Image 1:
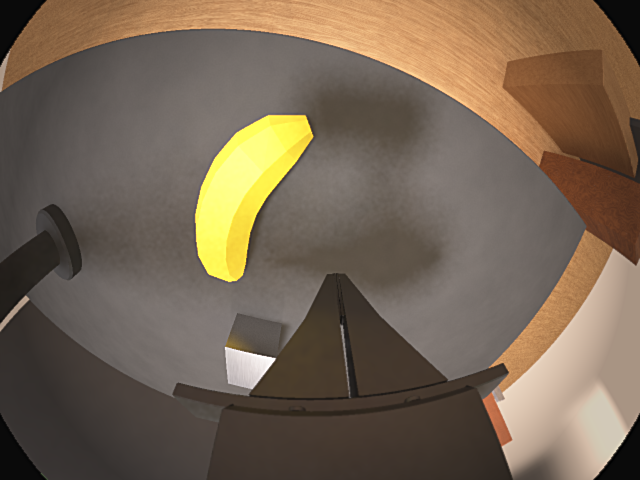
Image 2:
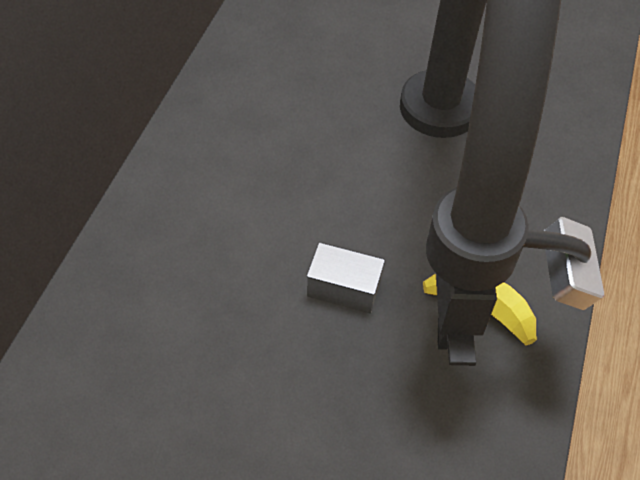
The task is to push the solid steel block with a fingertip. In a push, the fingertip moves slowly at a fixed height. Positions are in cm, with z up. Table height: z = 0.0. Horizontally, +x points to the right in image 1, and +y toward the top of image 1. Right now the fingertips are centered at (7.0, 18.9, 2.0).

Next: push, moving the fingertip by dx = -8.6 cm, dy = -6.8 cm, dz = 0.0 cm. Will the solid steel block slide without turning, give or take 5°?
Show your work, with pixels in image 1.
The push goes from (335, 277) to (226, 342).
In image 1, it goes mostly left.
The center of mass is at (252, 356).
The push's line passes above the center of mass.
Pushing left, above the center of mass, turns it counterclockwise.
Answer: No.

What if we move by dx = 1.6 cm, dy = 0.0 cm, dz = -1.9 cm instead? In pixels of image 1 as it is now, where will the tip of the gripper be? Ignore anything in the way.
(357, 260)
